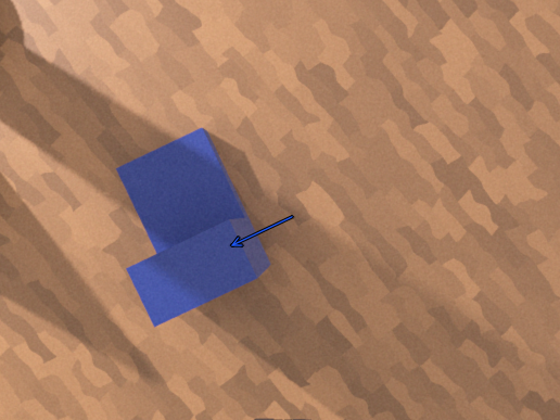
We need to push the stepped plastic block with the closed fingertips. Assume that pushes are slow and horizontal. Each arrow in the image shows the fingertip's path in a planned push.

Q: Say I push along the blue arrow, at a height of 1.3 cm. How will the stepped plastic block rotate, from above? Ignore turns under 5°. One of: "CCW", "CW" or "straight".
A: CW
